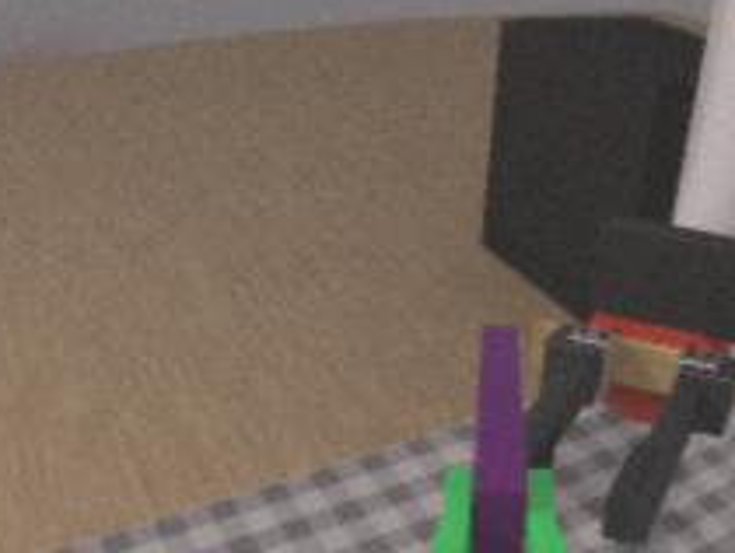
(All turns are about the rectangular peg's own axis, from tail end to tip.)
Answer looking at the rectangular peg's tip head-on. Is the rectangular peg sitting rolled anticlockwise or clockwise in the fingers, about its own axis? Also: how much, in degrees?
5° anticlockwise

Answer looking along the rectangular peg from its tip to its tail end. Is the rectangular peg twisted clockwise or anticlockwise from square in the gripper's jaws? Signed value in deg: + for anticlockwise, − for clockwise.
5
